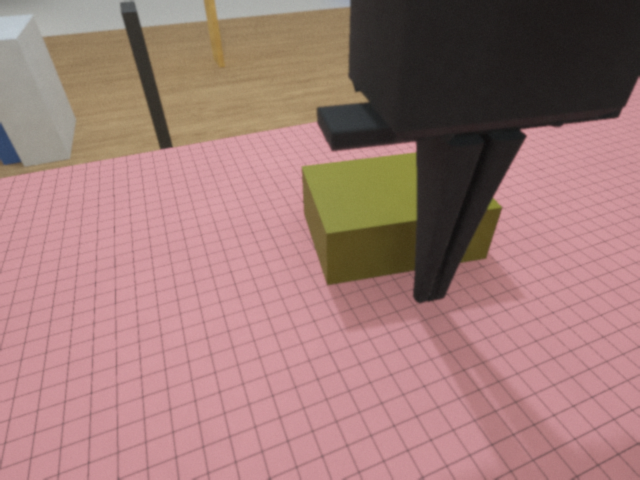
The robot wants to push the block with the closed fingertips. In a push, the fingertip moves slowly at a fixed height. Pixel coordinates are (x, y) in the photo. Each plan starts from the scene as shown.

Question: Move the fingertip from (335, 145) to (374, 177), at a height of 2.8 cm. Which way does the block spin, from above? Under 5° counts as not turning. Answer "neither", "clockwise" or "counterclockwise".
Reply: neither

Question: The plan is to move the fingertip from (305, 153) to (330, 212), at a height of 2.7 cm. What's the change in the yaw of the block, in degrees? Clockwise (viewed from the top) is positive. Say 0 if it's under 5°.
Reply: -37

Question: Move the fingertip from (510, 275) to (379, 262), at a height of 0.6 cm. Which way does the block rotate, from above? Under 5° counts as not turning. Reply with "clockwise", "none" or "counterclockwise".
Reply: clockwise

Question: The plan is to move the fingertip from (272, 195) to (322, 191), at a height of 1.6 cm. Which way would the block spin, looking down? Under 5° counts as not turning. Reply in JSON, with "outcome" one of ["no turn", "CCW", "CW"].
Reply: {"outcome": "CW"}

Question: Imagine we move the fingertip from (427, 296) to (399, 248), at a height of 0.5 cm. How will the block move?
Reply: It slides along with almost no turn.

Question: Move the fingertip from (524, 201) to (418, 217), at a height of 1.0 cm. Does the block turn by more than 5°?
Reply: No.

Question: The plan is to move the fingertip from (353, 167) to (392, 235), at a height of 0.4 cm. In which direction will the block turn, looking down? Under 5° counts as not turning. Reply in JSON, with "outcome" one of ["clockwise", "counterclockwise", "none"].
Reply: {"outcome": "none"}

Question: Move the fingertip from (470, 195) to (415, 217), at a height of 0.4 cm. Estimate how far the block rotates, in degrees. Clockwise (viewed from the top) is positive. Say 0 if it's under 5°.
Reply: 0

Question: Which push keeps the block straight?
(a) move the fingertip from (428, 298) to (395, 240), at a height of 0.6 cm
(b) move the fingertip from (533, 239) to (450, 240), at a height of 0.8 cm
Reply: (a)

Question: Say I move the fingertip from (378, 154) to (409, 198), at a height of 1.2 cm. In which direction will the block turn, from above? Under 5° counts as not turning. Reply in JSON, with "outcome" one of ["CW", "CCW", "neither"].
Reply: {"outcome": "CW"}
